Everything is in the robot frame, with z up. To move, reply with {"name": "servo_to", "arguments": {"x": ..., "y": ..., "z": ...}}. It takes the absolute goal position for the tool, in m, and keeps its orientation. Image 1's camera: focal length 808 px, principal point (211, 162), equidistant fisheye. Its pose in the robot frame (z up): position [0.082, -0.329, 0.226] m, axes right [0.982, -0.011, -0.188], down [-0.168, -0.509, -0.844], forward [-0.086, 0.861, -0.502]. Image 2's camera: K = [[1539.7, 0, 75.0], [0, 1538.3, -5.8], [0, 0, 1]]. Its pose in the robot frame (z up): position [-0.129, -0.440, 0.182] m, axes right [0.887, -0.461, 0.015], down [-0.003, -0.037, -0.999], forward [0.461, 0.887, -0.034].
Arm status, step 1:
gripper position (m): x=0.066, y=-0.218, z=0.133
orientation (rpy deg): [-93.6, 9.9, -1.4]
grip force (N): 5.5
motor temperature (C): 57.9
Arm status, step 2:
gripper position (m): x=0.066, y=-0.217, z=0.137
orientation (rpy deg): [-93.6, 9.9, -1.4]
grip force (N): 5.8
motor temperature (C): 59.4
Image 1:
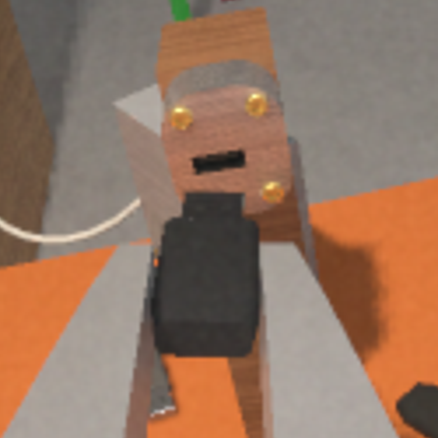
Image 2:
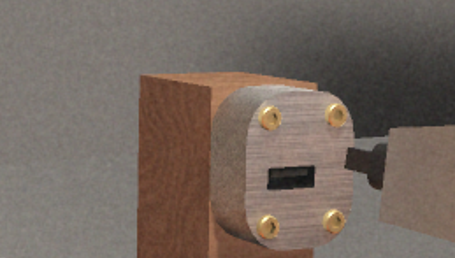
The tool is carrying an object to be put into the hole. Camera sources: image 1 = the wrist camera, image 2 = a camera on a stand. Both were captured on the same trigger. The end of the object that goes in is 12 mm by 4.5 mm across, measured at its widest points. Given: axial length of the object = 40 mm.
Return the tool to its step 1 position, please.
{"name": "servo_to", "arguments": {"x": 0.066, "y": -0.218, "z": 0.133}}
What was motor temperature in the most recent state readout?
59.4 C
